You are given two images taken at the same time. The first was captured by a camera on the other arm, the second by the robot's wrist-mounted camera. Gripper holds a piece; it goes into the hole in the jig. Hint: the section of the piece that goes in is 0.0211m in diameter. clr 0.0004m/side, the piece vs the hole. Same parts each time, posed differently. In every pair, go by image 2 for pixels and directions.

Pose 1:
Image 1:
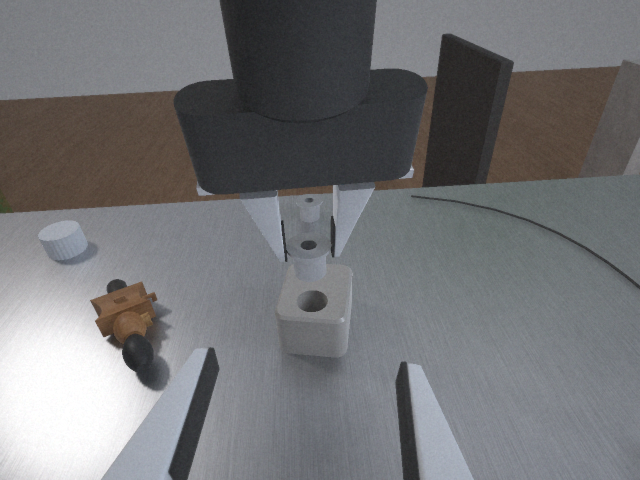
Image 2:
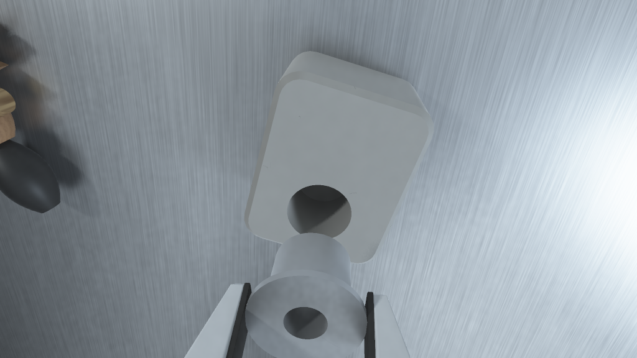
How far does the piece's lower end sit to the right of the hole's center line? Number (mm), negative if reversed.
0

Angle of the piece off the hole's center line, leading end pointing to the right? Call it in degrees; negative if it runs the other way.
0

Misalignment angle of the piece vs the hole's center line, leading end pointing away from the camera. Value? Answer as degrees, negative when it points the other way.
0
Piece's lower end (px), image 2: (312, 264)
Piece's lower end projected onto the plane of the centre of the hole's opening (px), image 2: (319, 213)

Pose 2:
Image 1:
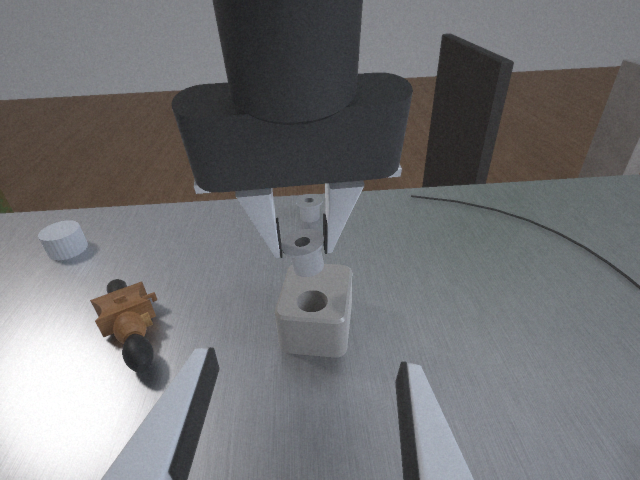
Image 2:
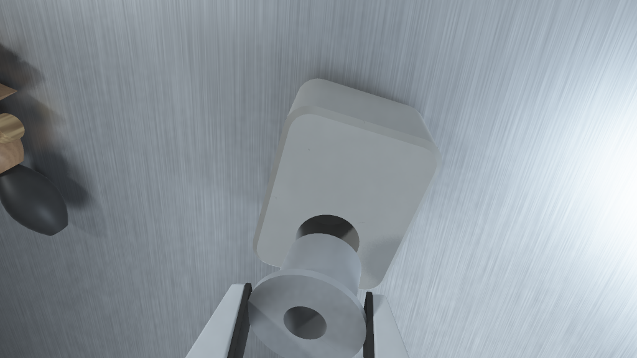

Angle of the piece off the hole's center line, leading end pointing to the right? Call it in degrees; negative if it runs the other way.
+9

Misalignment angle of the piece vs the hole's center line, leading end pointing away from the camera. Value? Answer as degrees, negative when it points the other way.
-1
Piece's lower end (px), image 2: (323, 264)
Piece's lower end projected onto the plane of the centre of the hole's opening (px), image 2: (327, 219)
